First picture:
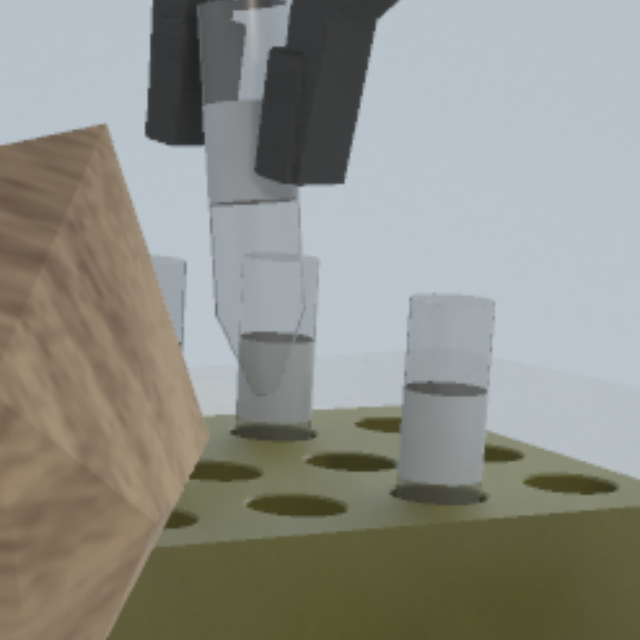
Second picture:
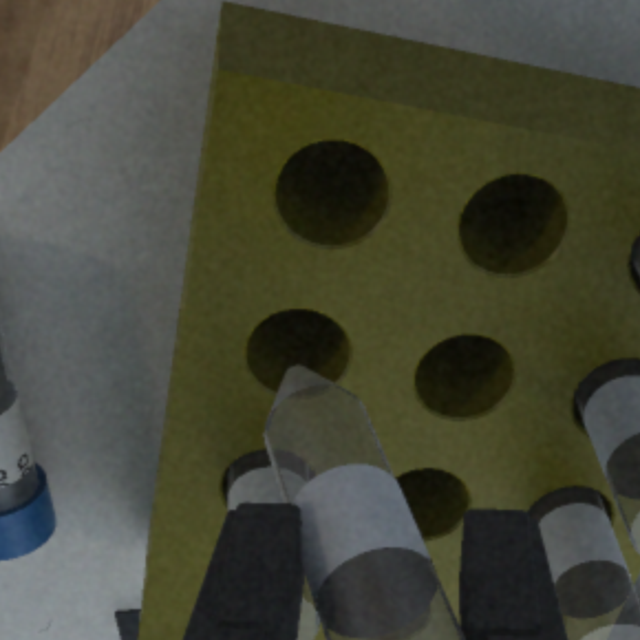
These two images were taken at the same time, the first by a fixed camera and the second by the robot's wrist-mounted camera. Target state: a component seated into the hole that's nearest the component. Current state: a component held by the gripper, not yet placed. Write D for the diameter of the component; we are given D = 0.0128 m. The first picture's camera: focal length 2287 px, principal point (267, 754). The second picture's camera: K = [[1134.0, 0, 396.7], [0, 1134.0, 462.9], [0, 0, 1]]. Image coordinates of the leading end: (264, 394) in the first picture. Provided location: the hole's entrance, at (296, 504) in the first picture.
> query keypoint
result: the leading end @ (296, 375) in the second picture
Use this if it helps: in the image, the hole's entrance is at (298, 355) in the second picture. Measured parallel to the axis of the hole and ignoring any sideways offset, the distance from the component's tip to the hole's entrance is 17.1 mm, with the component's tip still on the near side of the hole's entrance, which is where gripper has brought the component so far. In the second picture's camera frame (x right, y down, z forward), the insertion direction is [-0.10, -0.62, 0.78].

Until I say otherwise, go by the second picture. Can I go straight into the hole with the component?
Not yet. Swing the component's back end 10° to the left, pivoting on its leading end. Shift the component 8 mm further from the camera. Then slide it straight in.
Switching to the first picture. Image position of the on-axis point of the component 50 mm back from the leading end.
(244, 30)
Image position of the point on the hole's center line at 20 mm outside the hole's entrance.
(304, 369)
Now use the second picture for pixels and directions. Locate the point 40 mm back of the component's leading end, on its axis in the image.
(377, 593)
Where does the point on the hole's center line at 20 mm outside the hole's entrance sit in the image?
(303, 438)
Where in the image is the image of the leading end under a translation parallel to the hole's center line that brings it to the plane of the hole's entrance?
(292, 307)
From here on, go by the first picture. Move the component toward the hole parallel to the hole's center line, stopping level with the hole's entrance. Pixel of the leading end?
(259, 511)
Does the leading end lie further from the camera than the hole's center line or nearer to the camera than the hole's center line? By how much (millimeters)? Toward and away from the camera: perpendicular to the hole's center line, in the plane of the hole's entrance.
nearer, 6 mm
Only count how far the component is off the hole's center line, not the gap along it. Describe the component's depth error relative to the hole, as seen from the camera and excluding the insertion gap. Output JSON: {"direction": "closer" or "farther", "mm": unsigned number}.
{"direction": "closer", "mm": 6}
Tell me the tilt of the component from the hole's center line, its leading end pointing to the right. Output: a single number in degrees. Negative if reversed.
6
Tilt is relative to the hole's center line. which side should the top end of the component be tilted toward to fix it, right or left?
right
